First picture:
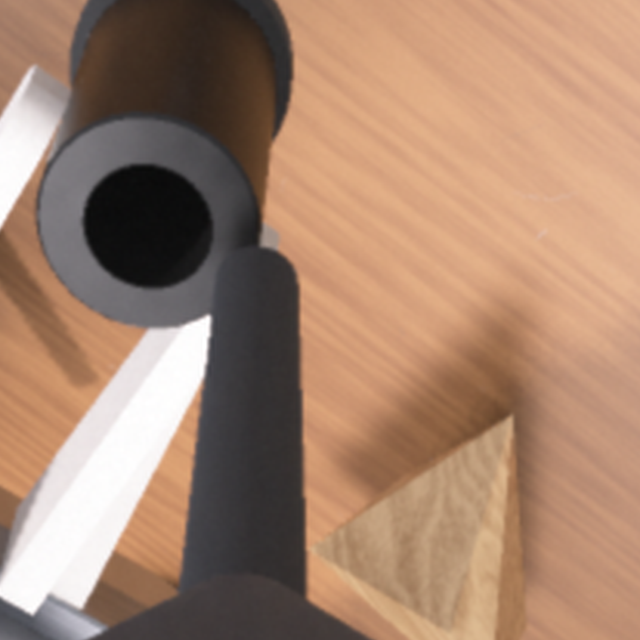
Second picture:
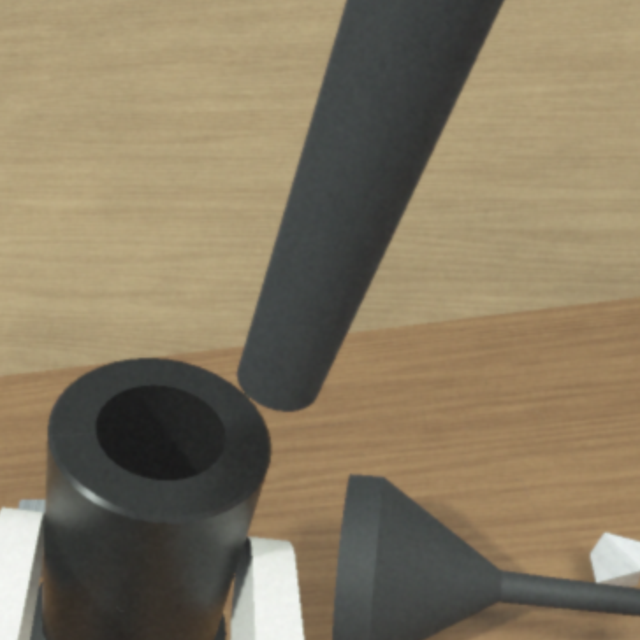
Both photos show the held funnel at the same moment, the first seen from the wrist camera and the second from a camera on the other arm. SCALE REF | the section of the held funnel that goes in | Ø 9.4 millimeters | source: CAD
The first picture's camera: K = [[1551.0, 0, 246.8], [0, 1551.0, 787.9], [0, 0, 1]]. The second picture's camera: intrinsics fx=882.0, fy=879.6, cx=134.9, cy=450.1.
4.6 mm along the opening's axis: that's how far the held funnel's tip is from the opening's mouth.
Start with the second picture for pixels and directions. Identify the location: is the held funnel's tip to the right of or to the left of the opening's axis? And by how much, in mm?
right, 9.2 mm
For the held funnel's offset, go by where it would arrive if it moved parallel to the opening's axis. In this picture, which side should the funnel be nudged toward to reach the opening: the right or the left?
It should be nudged toward the left.
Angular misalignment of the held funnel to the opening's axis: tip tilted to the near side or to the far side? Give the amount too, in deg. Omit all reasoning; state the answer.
far side, 1°
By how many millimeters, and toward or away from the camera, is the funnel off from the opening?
4.9 mm away from the camera.
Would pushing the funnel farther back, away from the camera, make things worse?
Yes
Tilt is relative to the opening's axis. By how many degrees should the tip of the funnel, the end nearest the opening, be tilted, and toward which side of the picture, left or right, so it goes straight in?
3° to the right
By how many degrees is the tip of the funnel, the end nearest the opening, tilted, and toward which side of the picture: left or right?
3° to the left
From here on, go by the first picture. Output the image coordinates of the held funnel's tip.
[256, 284]
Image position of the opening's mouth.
[148, 228]
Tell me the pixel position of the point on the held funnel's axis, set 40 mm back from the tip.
[243, 584]
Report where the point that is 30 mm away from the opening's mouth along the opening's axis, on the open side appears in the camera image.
[108, 411]
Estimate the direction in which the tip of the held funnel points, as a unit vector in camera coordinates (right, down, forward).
[0.03, -0.75, 0.66]
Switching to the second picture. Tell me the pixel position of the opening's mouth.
[160, 430]
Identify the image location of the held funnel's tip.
[277, 381]
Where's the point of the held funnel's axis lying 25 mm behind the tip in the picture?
[375, 124]
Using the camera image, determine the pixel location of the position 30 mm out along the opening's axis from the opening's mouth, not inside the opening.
[213, 118]
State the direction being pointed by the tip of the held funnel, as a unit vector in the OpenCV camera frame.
[-0.14, 0.64, 0.75]
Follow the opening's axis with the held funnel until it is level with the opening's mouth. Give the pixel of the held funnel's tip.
[267, 416]
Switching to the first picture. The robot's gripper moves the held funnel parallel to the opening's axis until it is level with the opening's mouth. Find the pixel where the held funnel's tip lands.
[259, 259]
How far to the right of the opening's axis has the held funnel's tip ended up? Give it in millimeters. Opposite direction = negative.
10.4
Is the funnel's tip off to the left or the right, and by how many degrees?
The left, 2°
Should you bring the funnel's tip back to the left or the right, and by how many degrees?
The right, 2°
